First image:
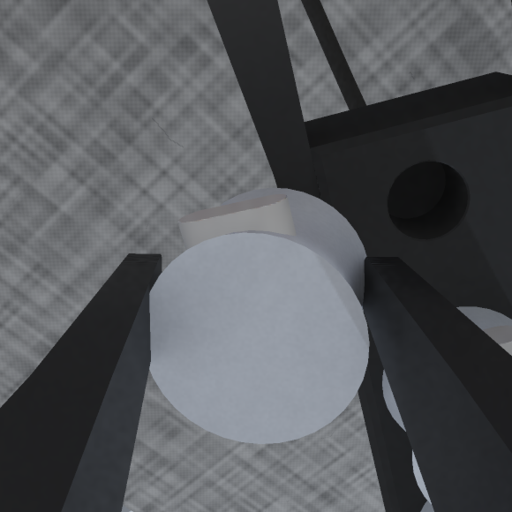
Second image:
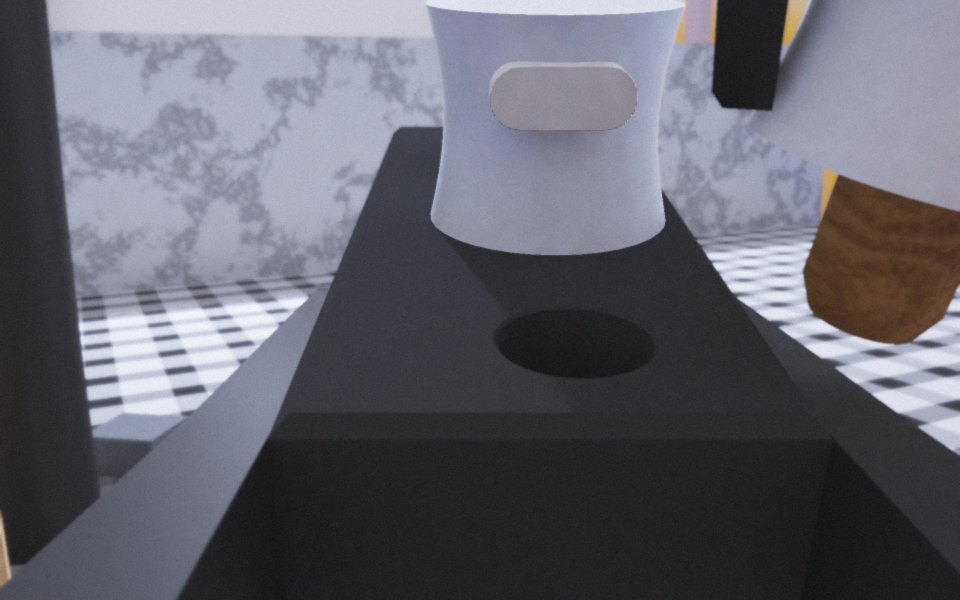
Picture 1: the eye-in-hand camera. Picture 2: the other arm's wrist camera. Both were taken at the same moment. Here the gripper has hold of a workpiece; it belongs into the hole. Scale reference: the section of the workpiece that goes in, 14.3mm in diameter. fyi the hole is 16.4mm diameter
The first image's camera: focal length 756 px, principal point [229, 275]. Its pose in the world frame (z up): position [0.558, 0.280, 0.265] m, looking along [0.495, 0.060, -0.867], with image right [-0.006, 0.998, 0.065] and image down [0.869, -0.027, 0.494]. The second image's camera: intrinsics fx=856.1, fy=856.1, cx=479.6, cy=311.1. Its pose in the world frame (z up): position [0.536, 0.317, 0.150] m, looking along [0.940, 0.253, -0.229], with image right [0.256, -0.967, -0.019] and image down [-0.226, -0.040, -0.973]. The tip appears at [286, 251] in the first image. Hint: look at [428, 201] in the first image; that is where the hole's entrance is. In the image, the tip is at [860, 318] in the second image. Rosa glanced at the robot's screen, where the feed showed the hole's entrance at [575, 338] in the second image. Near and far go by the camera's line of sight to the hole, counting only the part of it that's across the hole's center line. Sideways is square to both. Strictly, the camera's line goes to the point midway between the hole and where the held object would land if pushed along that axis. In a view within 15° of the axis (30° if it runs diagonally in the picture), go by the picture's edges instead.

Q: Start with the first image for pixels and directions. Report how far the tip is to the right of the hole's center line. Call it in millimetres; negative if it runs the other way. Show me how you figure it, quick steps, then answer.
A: Tip at [286, 251], hole at [428, 201]
Gap along the axis ≈ 1.1 mm
Pushed straight in, it lands at [285, 249]
Its miss has a component of 147.0 px to the left
Scale that way ≈ 4.93 px/mm
Offset = 147.0 / 4.93 = 29.8 mm
Answer: -29.8
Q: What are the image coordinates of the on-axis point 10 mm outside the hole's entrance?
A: [440, 213]
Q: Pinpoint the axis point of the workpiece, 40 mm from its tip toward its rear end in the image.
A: [258, 325]
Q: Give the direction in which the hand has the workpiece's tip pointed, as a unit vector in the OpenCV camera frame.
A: [0.18, -0.32, 0.93]
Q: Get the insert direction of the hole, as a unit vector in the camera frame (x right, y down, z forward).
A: [0.00, -0.33, 0.94]
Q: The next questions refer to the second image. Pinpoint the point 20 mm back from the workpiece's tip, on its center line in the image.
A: [937, 134]
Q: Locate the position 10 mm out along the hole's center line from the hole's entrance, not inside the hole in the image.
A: [580, 247]
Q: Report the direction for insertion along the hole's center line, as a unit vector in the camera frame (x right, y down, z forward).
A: [0.00, 0.91, 0.41]
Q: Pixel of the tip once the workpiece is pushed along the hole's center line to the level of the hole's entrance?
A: [858, 327]
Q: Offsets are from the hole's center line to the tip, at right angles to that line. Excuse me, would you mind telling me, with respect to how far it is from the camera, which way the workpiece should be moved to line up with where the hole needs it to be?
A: Nearer the camera
